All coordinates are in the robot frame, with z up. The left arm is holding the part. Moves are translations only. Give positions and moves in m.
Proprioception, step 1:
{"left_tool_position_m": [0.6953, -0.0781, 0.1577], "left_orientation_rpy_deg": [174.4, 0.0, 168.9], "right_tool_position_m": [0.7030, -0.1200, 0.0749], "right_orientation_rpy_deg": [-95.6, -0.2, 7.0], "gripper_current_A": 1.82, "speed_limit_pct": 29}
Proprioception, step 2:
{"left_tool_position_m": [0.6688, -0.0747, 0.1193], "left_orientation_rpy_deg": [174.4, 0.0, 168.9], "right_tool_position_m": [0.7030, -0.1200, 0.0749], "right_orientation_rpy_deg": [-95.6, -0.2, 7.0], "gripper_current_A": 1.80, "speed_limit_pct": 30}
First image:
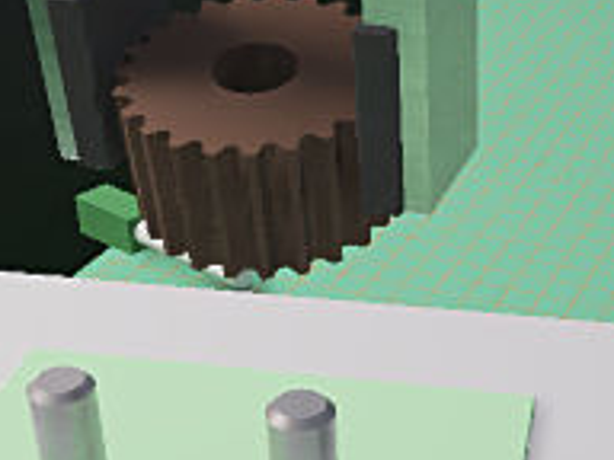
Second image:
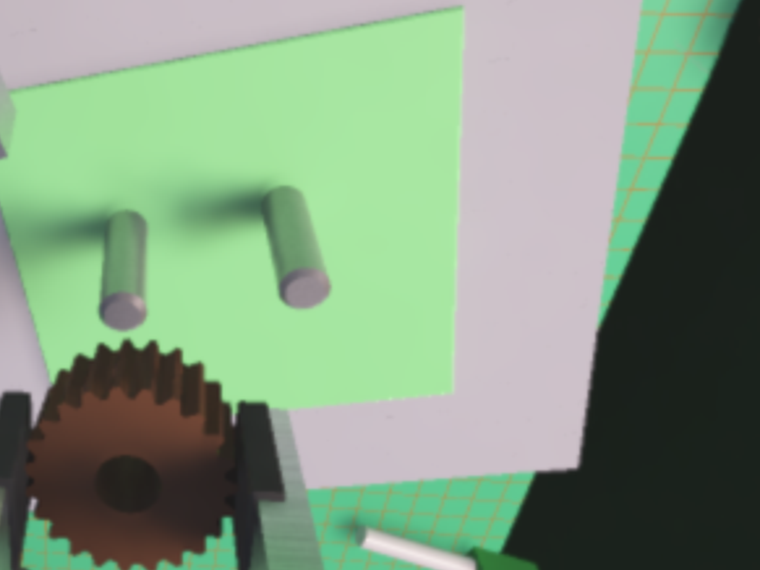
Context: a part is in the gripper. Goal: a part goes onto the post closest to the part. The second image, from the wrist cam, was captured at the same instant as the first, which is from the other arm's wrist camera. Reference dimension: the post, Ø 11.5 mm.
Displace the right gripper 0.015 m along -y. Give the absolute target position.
[0.7030, -0.1350, 0.0749]
